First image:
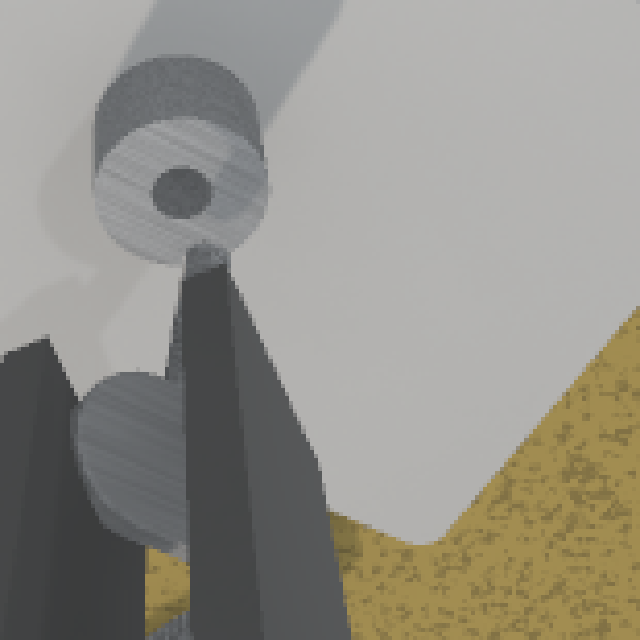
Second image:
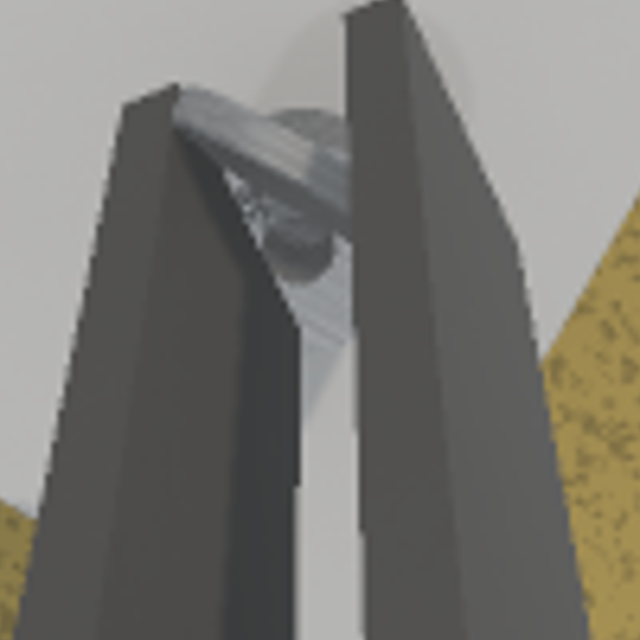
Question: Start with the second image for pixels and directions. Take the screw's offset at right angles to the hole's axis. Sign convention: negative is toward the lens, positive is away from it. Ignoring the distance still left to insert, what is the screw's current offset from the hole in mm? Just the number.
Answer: -3.7
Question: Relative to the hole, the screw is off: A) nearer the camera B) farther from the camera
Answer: A
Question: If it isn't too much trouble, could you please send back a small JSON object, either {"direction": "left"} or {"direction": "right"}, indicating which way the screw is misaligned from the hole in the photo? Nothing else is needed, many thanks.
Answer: {"direction": "left"}
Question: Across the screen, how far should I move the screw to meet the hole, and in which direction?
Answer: 2.8 mm to the right
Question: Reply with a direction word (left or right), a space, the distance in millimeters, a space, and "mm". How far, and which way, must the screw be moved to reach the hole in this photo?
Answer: right 2.8 mm
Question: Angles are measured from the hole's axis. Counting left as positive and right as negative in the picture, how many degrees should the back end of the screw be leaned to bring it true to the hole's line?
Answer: 6.6°
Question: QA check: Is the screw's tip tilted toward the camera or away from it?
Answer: The tip is tilted 19.2° away from the camera.
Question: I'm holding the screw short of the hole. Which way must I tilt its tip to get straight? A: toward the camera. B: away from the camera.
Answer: A
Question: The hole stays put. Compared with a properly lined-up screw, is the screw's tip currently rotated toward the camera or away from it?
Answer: The tip is rotated 19.2° away from the camera.
